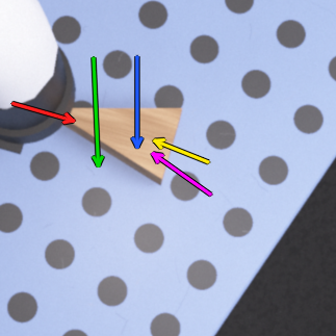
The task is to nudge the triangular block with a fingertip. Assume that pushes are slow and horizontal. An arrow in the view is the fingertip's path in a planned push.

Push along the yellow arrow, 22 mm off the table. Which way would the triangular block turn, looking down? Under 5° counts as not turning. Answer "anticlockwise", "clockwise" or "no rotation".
no rotation
